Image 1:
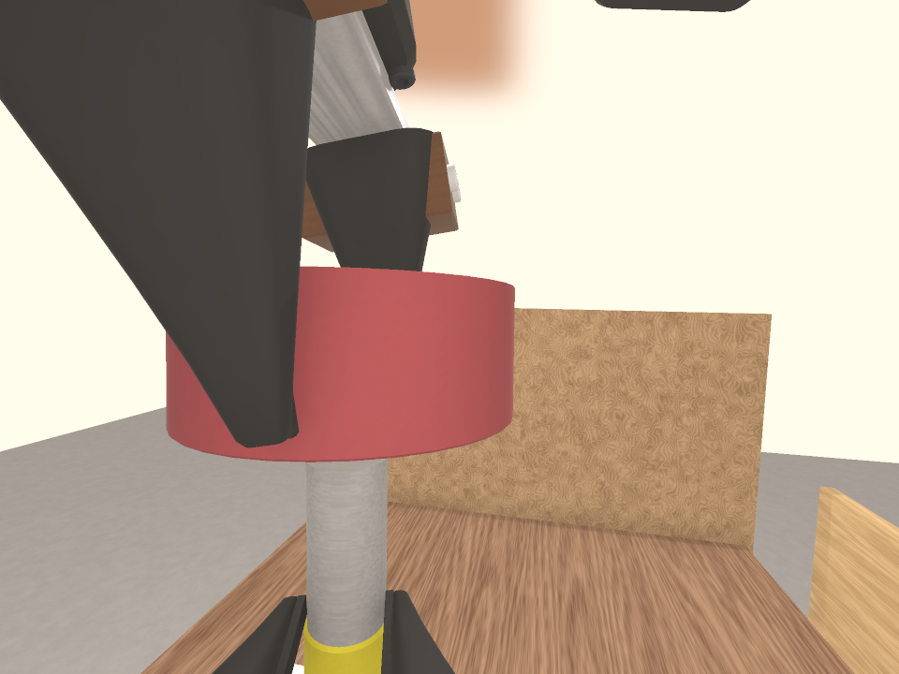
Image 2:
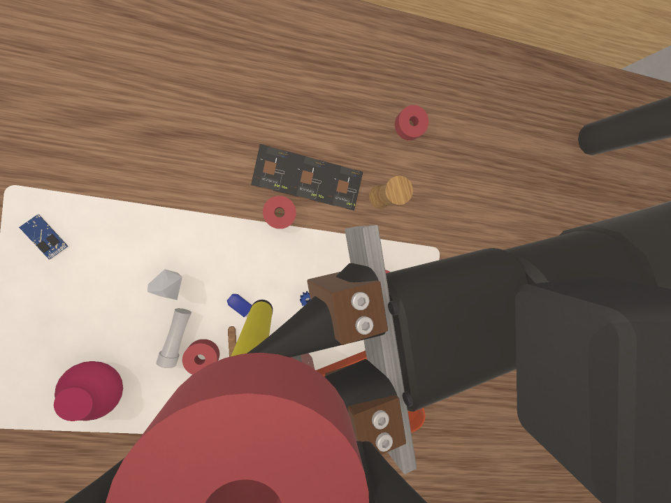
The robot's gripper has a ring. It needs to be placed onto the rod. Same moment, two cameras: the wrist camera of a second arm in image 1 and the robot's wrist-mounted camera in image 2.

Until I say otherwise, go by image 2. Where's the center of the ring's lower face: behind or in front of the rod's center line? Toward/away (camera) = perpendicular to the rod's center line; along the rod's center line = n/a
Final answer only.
In front

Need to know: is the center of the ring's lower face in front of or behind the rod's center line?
In front

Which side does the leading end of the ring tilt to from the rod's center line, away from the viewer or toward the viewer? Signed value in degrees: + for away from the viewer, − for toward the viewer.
-1
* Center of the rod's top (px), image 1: [347, 455]
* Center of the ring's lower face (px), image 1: [354, 412]
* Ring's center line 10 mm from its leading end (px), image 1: [354, 343]
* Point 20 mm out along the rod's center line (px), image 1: [347, 335]
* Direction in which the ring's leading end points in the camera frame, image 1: [-0.01, 1.00, 0.03]
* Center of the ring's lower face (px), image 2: [256, 447]
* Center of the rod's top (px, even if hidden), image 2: [226, 439]
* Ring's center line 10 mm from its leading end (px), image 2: [249, 481]
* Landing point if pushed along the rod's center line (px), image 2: [259, 422]
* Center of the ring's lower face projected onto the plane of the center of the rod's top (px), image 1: [354, 476]
